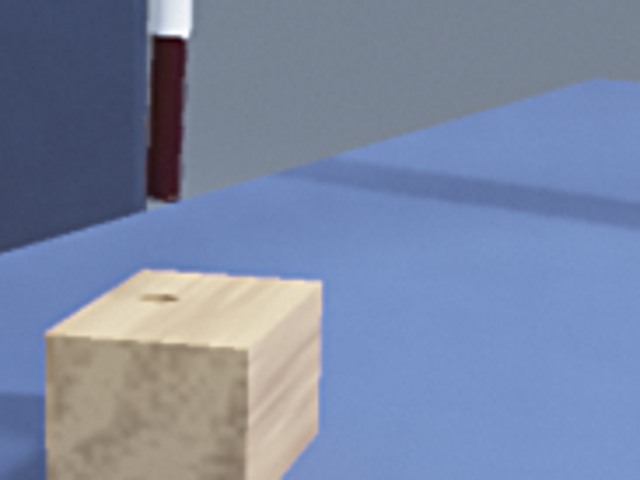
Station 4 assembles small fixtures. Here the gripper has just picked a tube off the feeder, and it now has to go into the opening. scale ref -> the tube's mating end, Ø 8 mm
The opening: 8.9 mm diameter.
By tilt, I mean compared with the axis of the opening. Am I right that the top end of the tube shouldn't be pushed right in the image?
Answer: Yes

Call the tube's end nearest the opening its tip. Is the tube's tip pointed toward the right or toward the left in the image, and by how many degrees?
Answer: Toward the left, 2°

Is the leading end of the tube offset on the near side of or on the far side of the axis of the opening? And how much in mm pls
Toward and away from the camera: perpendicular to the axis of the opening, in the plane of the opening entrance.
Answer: Hard to tell from this view: somewhere between 5.0 mm to the near side and 11.0 mm to the far side. A closer look or another angle would help.

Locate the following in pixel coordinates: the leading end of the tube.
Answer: (162, 200)

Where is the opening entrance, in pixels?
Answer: (158, 298)

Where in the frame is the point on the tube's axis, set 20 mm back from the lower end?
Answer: (166, 99)

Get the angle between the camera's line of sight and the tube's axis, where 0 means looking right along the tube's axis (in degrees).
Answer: 84

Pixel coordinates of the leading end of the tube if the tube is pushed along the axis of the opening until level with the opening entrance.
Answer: (162, 298)

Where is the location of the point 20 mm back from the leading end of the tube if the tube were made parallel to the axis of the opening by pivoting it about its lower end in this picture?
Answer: (162, 99)
